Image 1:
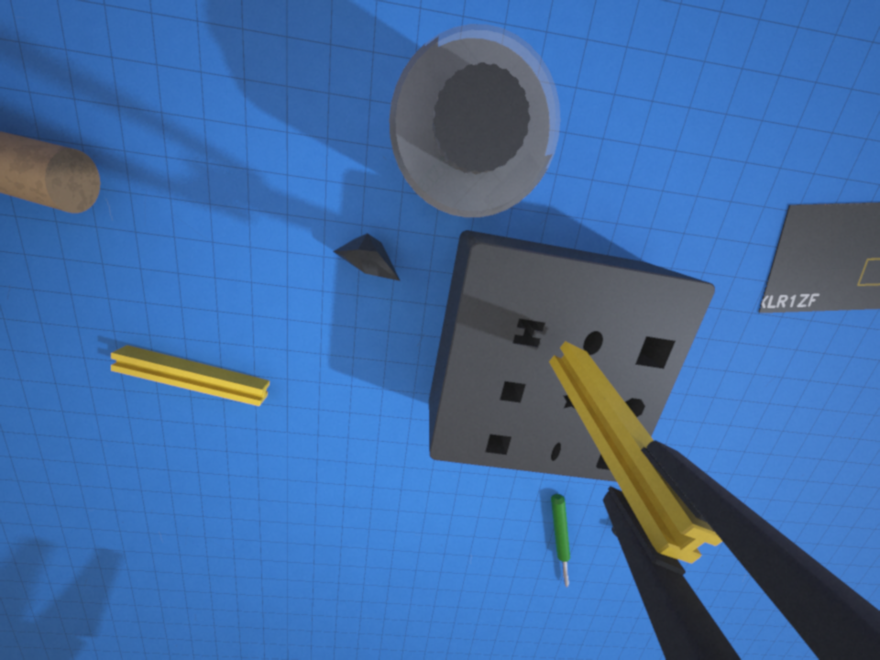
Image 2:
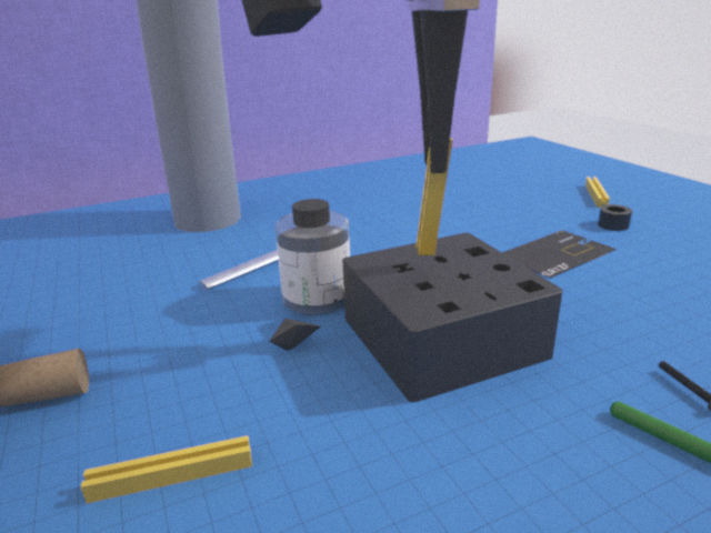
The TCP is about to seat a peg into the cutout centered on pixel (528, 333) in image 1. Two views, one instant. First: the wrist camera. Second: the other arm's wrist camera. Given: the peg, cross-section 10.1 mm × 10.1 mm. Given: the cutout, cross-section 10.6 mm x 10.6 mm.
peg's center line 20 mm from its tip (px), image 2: (429, 222)
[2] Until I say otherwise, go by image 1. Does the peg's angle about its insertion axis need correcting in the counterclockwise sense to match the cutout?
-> Yes.
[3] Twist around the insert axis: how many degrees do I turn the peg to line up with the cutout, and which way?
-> 18°, counterclockwise
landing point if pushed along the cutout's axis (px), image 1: (558, 345)
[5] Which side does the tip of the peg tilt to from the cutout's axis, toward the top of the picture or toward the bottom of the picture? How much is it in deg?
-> 8° up
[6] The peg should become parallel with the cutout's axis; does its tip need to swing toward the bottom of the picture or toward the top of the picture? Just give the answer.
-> down
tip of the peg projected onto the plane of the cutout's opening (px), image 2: (424, 265)
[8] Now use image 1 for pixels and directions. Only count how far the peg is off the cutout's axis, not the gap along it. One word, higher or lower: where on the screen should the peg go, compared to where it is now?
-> higher
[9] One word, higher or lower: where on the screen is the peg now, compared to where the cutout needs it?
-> lower
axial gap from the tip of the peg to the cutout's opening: 9.8 mm
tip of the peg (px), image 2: (425, 251)
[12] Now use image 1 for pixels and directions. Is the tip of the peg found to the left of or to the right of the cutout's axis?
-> right
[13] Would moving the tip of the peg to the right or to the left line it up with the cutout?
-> left
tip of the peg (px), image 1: (567, 356)
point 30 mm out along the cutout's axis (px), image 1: (553, 366)
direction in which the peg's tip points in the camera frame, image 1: [-0.05, -0.48, 0.88]
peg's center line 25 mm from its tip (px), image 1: (595, 398)
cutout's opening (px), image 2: (403, 267)
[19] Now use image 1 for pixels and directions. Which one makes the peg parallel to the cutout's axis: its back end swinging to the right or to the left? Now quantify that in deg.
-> 1° left
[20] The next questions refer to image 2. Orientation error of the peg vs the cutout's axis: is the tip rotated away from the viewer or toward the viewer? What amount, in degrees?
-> 6° away
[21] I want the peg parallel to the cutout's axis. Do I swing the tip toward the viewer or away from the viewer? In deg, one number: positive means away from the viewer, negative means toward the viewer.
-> -6
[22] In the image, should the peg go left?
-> Yes
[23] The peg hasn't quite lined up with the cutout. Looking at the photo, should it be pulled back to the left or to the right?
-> It should be pulled back to the left.
